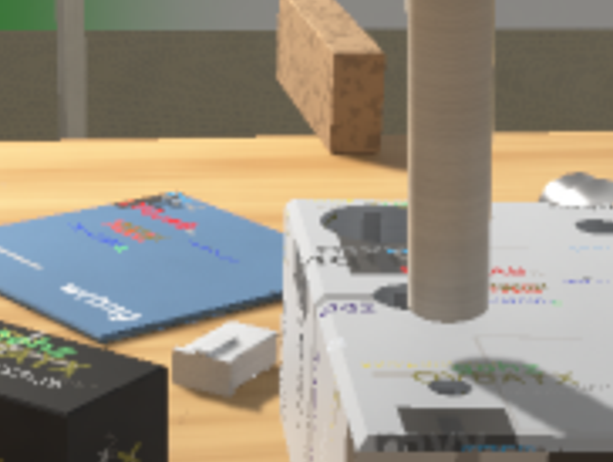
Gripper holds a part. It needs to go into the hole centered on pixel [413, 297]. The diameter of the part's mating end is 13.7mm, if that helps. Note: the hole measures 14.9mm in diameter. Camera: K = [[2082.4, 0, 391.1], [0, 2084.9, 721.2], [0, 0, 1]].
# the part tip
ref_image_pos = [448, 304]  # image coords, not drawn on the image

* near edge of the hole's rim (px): [412, 310]
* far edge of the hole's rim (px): [414, 284]
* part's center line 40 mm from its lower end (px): [450, 72]
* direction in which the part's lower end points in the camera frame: [0.01, 0.79, 0.61]
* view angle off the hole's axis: 71.4°
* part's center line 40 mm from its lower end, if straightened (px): [466, 63]
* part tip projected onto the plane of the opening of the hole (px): [445, 345]
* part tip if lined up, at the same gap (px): [416, 257]

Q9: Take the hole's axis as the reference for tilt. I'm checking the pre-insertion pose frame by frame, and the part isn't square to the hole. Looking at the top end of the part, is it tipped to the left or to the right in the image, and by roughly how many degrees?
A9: To the left, about 3.4°

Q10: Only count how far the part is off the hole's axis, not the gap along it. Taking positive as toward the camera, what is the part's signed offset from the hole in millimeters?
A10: +24.3 mm

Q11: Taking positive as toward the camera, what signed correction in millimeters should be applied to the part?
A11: -24.3 mm

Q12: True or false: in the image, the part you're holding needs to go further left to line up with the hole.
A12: True

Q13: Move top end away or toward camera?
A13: away

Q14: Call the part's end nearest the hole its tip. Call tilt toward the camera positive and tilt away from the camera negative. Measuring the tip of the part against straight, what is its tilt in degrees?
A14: -7.9°
